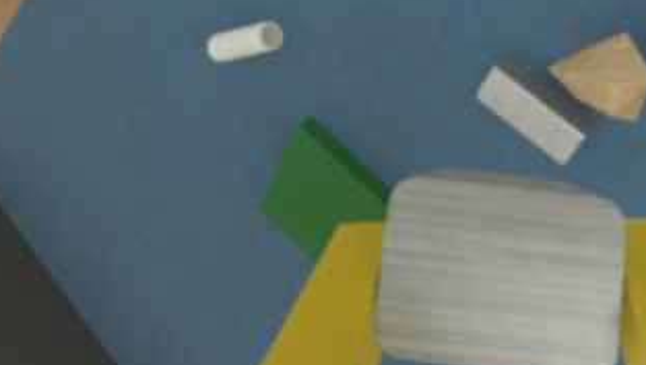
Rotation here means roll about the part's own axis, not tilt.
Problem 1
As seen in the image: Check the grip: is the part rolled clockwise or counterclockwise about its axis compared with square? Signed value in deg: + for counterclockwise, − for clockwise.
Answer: -7
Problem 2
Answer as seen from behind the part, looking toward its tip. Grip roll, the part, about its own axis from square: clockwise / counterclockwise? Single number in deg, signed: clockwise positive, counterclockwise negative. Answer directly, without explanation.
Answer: 7
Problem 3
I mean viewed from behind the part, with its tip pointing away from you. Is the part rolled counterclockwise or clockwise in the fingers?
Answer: clockwise
